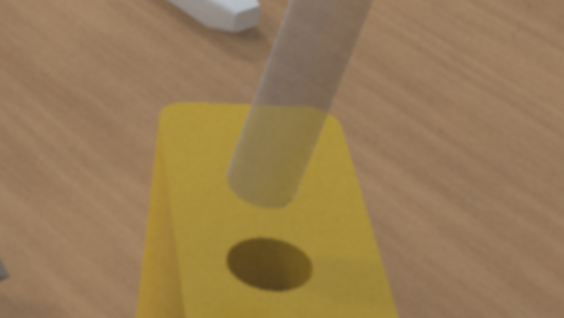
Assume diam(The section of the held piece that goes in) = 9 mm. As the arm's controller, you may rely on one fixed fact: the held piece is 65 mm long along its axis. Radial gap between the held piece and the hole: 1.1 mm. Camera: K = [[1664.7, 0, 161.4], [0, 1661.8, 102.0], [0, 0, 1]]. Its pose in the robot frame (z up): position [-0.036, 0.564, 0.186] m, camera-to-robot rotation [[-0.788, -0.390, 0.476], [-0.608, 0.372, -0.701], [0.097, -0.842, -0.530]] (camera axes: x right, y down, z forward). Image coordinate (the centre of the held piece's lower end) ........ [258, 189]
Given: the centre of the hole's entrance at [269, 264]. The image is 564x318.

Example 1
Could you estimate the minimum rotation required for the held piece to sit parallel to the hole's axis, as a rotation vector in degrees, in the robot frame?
[-8, 7, 0]
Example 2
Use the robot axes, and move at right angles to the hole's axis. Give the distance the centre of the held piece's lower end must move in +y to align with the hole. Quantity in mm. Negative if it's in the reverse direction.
-1.6
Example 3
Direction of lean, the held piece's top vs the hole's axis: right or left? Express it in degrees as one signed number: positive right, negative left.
10
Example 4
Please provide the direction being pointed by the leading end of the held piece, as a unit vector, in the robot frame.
[0.13, 0.14, -0.98]
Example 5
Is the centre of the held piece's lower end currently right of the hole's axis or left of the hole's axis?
Left
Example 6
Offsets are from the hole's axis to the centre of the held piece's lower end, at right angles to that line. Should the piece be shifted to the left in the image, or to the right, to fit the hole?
It should be shifted to the right.
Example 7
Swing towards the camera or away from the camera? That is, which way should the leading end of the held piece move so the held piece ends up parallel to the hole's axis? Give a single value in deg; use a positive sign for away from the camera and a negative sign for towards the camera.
4
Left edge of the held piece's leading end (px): [228, 179]
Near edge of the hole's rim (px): [265, 290]
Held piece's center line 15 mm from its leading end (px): [297, 89]
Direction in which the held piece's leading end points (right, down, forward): [-0.28, 0.83, 0.48]
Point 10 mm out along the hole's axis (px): [280, 200]
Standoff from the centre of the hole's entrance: 11.3 mm
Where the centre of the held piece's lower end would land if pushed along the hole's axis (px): [247, 261]
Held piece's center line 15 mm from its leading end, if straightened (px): [274, 87]
